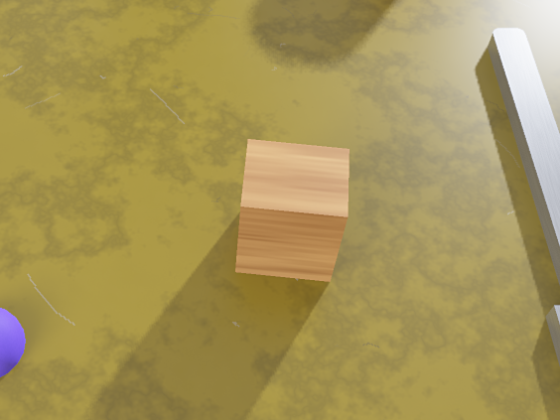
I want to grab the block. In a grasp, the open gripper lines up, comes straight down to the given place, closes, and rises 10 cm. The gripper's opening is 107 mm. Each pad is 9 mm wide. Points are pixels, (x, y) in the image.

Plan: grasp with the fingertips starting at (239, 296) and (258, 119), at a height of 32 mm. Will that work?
Yes.
